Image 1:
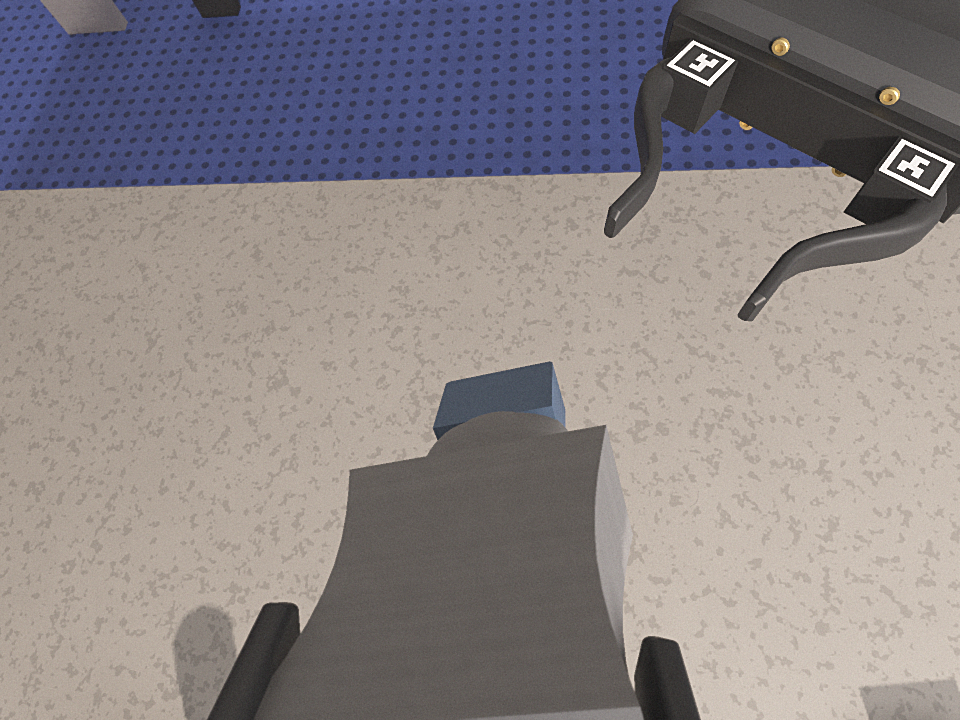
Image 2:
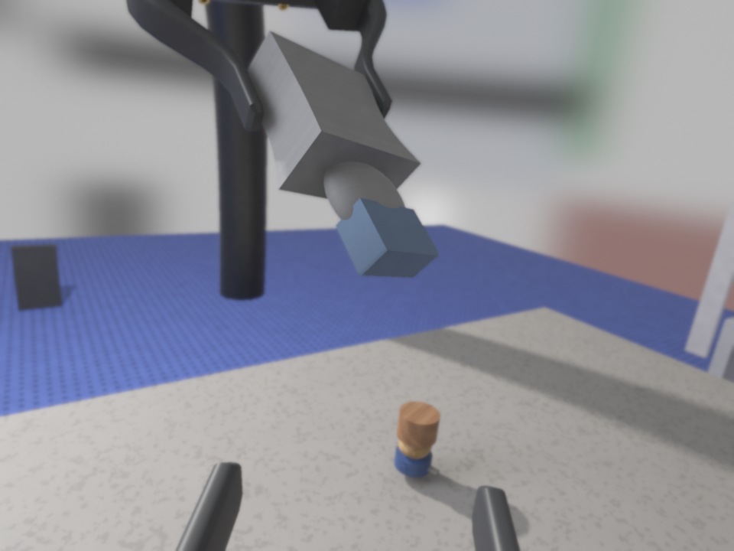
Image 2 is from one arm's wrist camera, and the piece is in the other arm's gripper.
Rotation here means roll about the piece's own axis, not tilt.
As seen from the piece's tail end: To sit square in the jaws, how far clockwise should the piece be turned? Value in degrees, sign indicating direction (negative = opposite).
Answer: 20
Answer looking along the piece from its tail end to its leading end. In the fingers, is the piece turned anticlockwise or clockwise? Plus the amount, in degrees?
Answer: 20° anticlockwise
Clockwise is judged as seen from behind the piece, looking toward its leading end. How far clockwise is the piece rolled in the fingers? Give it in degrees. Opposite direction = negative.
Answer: -20
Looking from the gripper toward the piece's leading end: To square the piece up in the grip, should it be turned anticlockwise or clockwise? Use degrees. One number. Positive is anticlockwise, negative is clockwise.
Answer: -20
